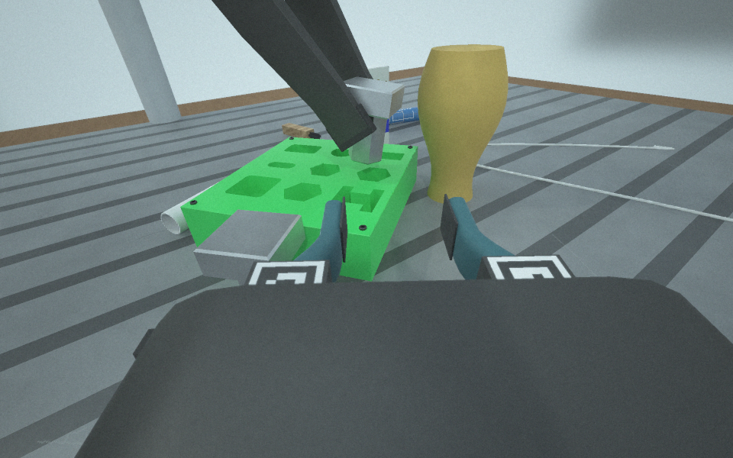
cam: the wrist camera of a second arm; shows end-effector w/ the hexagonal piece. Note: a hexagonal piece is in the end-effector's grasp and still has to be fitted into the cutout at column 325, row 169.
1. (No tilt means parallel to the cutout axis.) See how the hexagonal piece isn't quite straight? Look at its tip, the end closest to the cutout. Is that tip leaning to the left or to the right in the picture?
Left
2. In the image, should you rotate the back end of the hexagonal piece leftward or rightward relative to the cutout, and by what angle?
Leftward, 8°
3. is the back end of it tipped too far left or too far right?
right
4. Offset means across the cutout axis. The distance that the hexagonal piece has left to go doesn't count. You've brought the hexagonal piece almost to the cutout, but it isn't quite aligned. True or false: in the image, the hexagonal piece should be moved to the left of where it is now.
True
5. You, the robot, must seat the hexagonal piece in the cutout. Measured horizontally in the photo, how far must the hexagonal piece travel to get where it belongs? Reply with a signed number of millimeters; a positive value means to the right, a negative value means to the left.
-28 mm
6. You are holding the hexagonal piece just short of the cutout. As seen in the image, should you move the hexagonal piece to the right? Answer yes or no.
No
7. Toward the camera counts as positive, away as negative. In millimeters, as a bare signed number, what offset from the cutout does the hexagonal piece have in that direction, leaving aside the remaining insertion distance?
10
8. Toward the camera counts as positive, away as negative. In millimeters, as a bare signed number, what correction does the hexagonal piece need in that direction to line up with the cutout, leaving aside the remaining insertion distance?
-10
